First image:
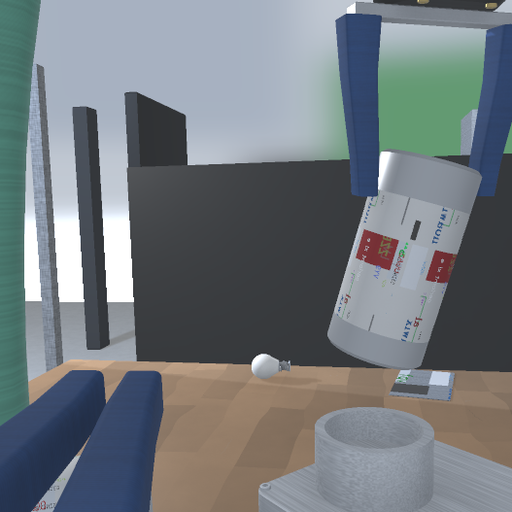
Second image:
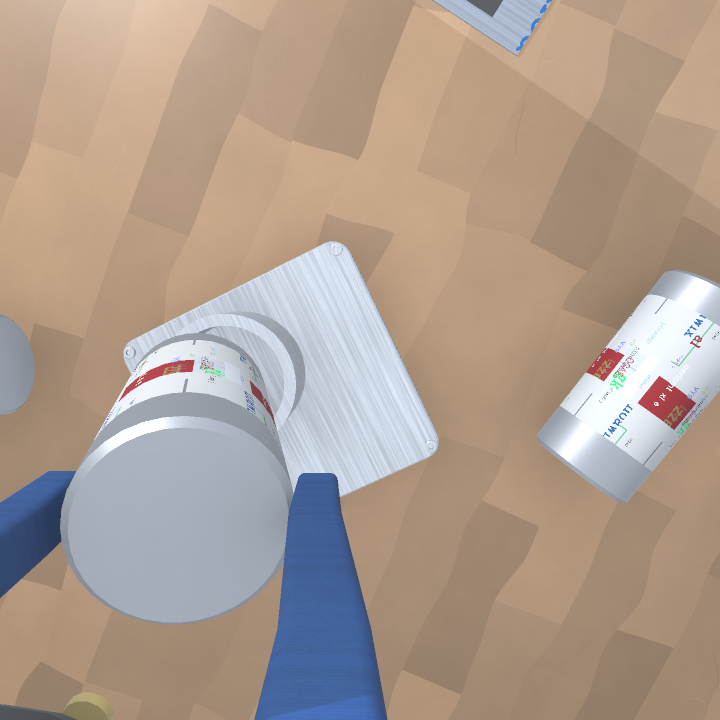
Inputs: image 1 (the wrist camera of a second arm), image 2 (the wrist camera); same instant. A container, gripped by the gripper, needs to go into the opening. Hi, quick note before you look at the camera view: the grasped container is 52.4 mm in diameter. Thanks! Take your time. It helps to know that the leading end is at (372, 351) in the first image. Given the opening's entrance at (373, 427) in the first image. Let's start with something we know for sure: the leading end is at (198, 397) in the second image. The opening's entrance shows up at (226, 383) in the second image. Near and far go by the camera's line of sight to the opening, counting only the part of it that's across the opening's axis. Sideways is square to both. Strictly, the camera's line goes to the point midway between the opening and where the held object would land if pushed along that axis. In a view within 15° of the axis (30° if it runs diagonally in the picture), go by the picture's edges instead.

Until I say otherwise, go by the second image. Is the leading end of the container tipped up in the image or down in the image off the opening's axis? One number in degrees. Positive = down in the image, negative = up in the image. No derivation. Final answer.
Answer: -13
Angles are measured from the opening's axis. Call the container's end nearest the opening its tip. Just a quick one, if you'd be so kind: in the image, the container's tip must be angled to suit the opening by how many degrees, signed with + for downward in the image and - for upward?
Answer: +13°
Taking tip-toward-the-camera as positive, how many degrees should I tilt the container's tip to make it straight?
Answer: 10 degrees
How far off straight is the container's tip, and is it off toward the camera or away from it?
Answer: 10°, away from the camera
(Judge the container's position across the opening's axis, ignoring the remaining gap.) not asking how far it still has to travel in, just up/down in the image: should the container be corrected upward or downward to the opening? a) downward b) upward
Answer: a
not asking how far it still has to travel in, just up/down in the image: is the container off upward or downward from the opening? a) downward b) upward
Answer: b
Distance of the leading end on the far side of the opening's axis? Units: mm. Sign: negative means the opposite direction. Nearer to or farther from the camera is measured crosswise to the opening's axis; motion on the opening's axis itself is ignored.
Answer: -0.7
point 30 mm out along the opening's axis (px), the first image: (373, 375)
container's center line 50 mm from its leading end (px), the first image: (399, 263)
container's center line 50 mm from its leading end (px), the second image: (193, 442)
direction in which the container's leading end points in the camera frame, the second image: [-0.21, -0.23, 0.95]
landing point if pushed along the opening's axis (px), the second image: (227, 381)
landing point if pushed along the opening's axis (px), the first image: (372, 427)
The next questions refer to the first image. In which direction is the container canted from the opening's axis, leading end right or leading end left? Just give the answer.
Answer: left
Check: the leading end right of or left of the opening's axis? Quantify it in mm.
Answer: left, 0.3 mm
